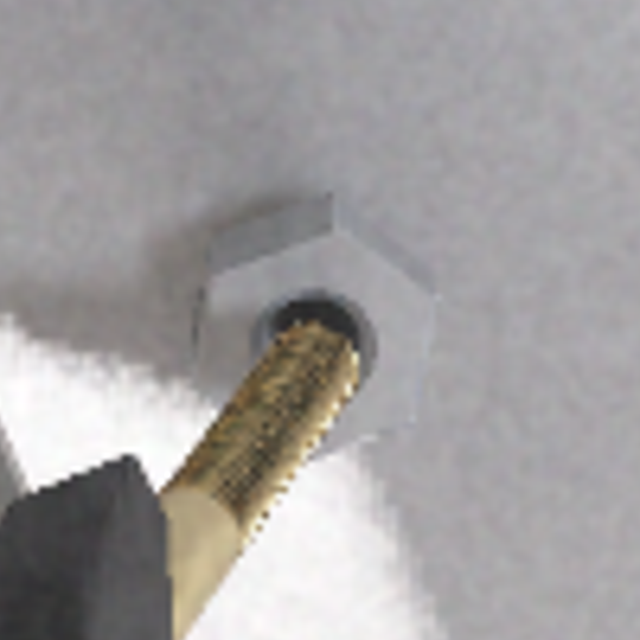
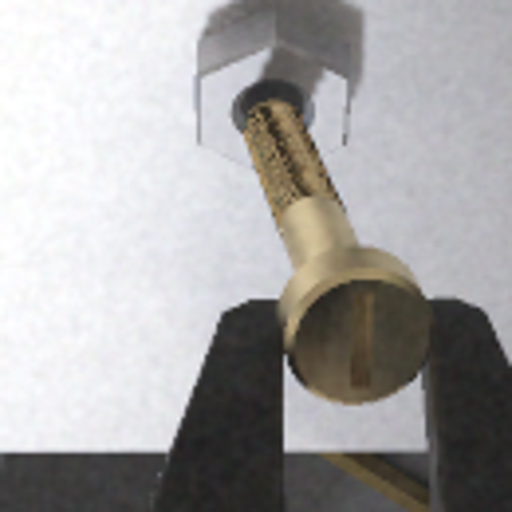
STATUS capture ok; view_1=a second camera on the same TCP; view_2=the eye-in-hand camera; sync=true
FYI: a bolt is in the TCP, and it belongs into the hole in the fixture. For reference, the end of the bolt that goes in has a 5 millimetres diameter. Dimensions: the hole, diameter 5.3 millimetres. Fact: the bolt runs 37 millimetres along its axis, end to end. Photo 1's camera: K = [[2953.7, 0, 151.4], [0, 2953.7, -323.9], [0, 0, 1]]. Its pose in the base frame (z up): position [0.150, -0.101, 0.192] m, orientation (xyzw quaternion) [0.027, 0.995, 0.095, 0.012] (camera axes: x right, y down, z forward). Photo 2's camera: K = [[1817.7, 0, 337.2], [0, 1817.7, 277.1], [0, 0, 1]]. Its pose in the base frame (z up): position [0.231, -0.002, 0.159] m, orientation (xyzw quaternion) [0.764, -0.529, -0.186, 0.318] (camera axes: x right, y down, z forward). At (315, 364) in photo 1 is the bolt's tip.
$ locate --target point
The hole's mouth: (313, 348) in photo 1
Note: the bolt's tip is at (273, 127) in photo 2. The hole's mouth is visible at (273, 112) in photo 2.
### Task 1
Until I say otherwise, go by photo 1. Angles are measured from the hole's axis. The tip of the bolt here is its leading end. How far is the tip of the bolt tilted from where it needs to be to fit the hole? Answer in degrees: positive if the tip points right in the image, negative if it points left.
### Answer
+19.0°
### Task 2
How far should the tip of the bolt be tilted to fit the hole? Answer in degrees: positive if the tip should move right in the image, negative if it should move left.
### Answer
-19.0°
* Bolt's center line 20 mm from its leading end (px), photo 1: (190, 537)
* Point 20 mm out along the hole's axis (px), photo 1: (328, 525)
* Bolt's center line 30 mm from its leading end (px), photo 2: (340, 289)
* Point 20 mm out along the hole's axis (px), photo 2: (280, 283)
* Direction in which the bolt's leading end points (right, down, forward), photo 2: [-0.18, -0.42, 0.89]
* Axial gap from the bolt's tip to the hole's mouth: 2 mm
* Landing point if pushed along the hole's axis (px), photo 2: (272, 113)
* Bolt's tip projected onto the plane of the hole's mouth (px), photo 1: (314, 349)
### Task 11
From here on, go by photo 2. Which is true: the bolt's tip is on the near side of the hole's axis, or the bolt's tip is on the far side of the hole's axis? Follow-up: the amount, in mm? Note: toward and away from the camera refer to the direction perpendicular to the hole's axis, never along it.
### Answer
0 mm
